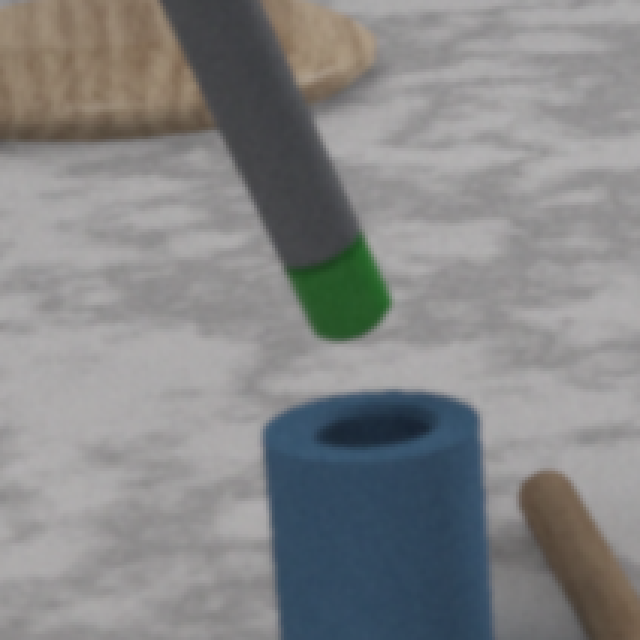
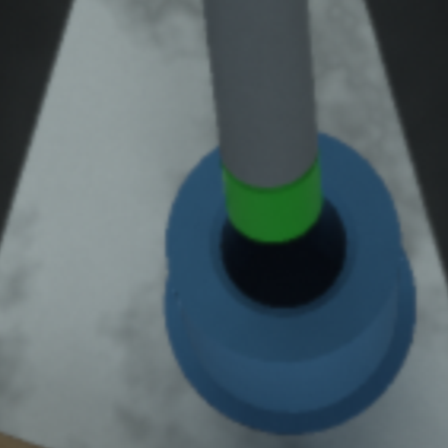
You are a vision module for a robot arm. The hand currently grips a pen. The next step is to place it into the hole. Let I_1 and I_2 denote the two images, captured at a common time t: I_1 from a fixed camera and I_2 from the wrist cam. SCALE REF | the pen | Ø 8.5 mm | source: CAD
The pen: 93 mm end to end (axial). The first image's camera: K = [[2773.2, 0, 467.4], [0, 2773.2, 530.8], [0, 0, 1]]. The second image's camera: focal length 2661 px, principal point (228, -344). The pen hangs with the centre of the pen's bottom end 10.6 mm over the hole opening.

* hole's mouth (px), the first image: (370, 424)
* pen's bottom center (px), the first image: (356, 323)
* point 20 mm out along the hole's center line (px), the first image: (355, 226)
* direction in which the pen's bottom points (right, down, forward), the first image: [0.35, 0.79, 0.50]
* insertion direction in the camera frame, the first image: [0.06, 0.93, 0.36]
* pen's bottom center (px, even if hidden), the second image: (274, 206)
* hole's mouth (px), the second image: (283, 242)
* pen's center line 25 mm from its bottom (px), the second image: (258, 34)
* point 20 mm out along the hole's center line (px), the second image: (277, 192)
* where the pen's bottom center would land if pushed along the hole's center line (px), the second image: (277, 232)
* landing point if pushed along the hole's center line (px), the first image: (364, 427)

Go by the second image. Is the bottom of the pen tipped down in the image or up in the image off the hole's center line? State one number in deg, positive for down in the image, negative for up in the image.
21

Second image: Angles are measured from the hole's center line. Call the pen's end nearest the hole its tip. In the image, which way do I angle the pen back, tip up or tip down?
Tip up

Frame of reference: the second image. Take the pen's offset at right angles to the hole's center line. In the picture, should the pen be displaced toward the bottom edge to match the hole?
Yes

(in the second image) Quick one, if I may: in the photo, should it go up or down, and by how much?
Down, 1 mm

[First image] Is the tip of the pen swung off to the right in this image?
Yes.

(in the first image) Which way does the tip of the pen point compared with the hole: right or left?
Right
